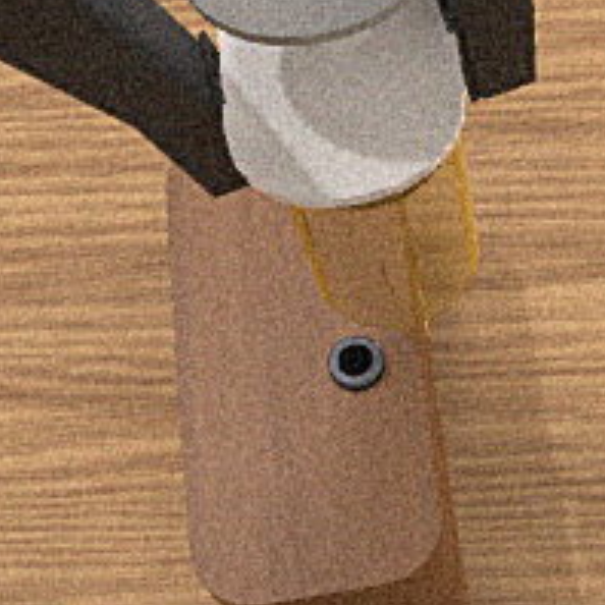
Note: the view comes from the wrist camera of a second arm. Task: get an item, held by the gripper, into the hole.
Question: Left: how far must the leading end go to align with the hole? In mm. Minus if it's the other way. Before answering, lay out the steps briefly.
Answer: Leading end at (416, 331), hole at (355, 360)
Gap along the axis ≈ 0.2 mm
Pushed straight in, it lands at (416, 331)
Its miss has a component of 67.1 px right
Scale that way ≈ 6.58 px/mm
Offset = 67.1 / 6.58 = 10.2 mm
Answer: 10.2
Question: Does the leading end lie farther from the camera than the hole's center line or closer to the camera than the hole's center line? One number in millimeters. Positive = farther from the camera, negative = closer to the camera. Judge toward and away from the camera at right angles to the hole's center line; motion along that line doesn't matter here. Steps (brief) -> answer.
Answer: Leading end at (416, 331), hole at (355, 360)
Gap along the axis ≈ 0.2 mm
Pushed straight in, it lands at (416, 331)
Its miss has a component of 7.5 px farther from the camera
Scale that way ≈ 5.8 px/mm
Offset = 7.5 / 5.8 = 1.3 mm
Answer: 1.3
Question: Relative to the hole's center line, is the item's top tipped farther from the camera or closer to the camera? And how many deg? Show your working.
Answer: If it were straight, the item would be seen about 28° from end-on
It's seen about 28° from end-on
Its top leans 28 - 28 = 0°
Answer: 0°
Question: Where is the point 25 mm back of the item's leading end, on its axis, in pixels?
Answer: (394, 249)
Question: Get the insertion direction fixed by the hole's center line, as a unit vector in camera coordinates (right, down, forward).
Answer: [0.01, 0.33, 0.94]
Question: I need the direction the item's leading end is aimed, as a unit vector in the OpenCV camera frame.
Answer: [0.01, 0.33, 0.94]
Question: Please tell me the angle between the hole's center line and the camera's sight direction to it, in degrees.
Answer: 28
